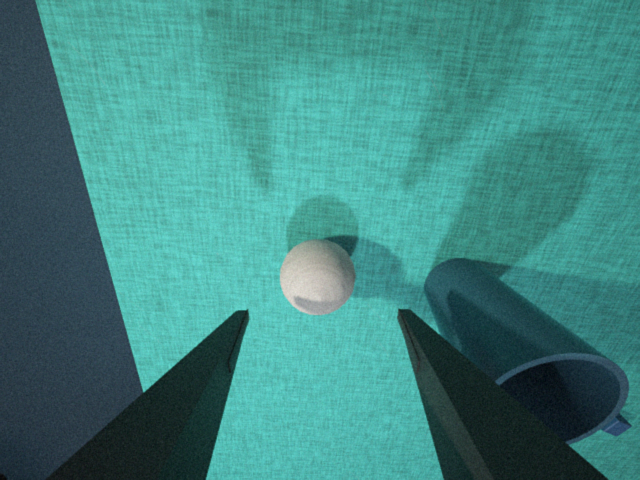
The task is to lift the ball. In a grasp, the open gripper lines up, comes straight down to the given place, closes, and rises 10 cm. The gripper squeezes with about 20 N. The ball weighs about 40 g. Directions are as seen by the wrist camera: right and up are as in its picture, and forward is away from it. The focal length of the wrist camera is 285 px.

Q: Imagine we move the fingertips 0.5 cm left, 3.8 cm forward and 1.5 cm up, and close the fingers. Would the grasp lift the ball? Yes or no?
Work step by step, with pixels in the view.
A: Open fingertips: (255, 276) and (373, 275)
Their height above the table: 2.9 cm
Way in: clear.
The fingers overlap it by 2.1 cm from their tips.
Width at the pads: 4.9 cm
Once gripped, the pads press on it about 10° from head-on.
Weight: about 40 g
Center of mass: (317, 276), 0.3 cm horizontally from the middle of where it's gripped
The pads can hold that.
Answer: Yes

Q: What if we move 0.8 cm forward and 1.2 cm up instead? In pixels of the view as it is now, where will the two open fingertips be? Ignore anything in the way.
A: (252, 288) and (393, 288)

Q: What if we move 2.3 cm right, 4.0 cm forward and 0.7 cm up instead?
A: (298, 288) and (415, 287)

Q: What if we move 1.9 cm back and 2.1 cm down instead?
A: (238, 369) and (408, 369)

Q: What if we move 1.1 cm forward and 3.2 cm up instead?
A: (254, 253) and (392, 252)

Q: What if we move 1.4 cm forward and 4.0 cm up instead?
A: (255, 238) and (390, 237)

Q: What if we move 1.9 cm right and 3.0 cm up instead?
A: (285, 256) and (434, 255)

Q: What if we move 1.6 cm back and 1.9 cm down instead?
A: (240, 363) and (407, 363)
